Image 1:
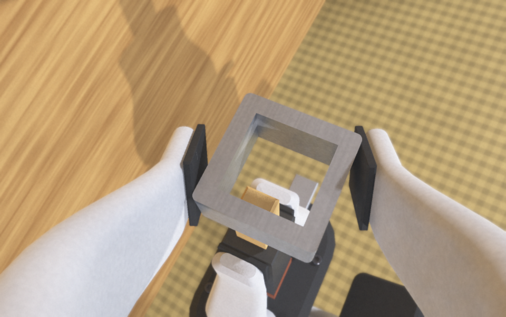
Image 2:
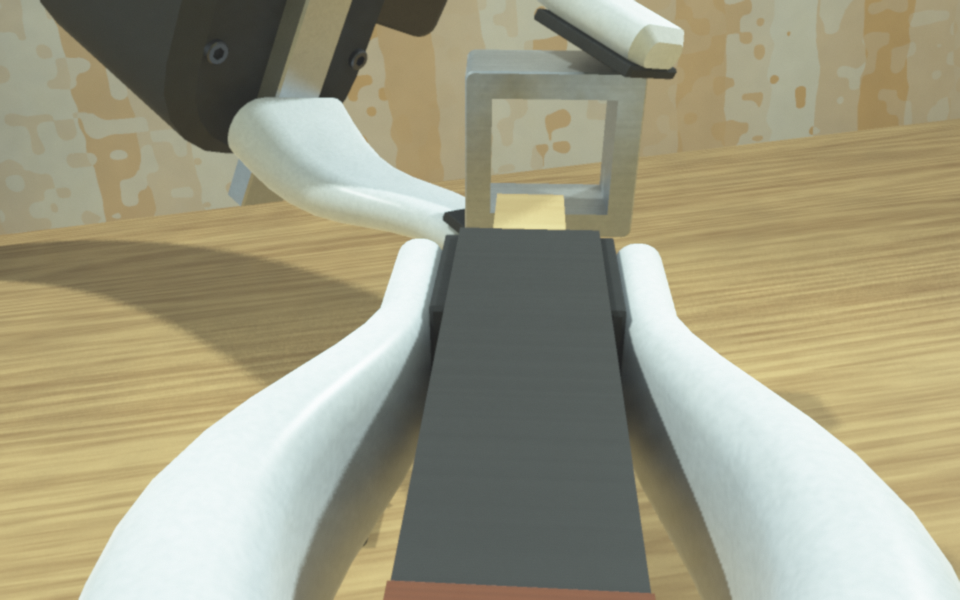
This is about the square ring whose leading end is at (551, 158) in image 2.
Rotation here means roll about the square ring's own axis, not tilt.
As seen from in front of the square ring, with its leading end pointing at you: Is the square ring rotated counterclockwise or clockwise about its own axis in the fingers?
counterclockwise

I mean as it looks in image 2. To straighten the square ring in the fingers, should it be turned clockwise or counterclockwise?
clockwise

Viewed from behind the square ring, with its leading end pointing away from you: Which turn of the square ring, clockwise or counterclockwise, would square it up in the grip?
counterclockwise
